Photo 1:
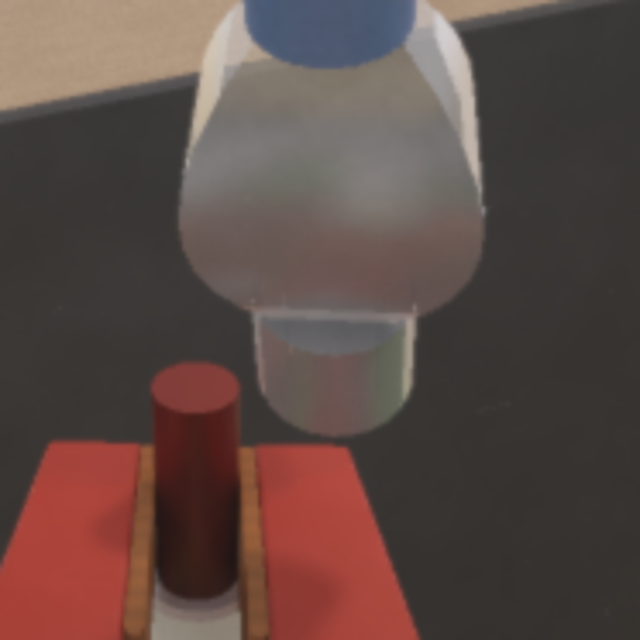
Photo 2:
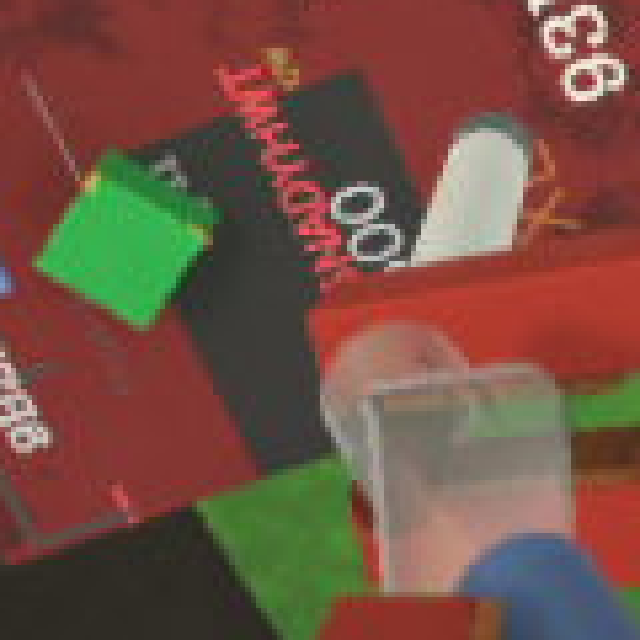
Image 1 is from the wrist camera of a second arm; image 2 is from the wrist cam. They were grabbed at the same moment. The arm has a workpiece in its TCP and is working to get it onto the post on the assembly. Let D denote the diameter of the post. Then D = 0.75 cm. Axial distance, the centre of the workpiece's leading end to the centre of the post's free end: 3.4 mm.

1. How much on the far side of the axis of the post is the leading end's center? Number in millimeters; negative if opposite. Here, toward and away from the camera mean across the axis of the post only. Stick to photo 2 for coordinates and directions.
-11.6
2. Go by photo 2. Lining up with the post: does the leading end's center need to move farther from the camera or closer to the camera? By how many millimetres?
farther, 11.6 mm
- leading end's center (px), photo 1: (334, 372)
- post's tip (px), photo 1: (195, 386)
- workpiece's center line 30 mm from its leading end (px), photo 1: (330, 99)
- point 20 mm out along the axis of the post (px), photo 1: (191, 174)
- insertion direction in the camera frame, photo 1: [0.02, 0.93, 0.38]
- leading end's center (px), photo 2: (393, 389)
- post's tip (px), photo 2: (391, 499)
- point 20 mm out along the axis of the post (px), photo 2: (357, 618)
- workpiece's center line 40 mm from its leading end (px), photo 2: (539, 626)
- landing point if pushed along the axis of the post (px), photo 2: (398, 373)
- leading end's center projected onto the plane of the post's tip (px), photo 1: (332, 407)
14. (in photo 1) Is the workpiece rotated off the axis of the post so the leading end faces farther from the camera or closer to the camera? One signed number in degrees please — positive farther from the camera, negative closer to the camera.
21
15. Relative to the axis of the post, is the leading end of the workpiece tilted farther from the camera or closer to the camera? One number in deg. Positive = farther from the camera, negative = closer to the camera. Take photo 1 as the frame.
21
